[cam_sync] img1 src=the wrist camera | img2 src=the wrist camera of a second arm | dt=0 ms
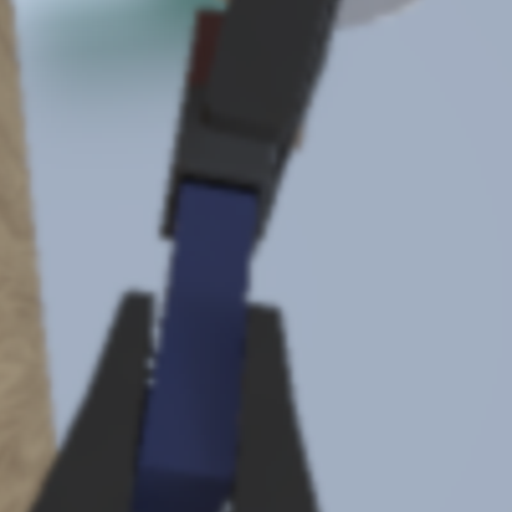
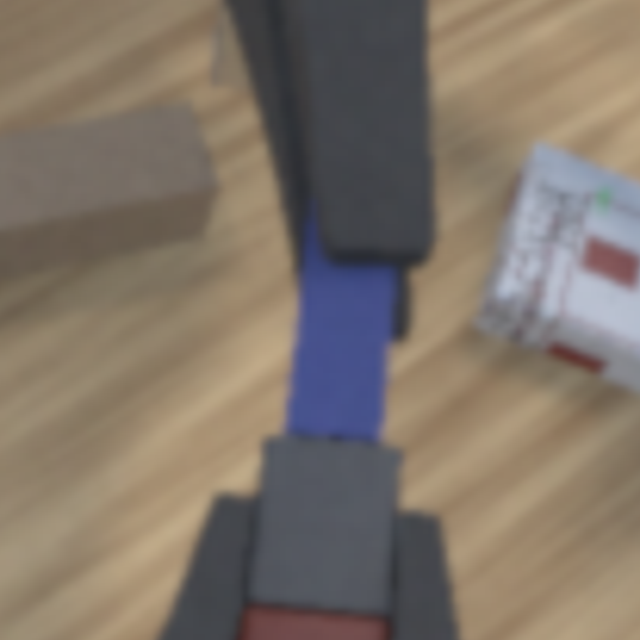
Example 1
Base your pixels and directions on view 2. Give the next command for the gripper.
It's lined up and straight, so slide it straight in.
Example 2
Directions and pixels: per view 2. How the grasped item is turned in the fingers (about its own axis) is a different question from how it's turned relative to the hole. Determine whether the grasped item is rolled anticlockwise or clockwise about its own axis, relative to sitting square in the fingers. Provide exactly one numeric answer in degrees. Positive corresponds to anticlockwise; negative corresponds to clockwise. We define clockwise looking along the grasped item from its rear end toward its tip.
-5
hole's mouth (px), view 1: (214, 211)
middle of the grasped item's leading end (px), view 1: (213, 219)
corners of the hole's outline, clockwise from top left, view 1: (180, 173), (261, 186), (247, 248), (169, 234)
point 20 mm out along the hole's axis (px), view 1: (200, 331)
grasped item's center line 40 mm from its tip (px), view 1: (180, 493)
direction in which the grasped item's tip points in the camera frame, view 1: [0.13, -0.67, 0.73]
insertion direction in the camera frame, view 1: [0.13, -0.67, 0.73]
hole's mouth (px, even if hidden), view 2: (330, 476)
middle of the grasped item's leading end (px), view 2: (330, 463)
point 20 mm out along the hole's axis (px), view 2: (347, 301)
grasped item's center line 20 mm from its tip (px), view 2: (347, 290)
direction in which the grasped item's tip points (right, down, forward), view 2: [-0.09, 0.84, -0.54]
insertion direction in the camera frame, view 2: [-0.09, 0.84, -0.54]
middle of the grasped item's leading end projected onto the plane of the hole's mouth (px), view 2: (328, 476)
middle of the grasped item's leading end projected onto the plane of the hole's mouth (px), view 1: (214, 211)
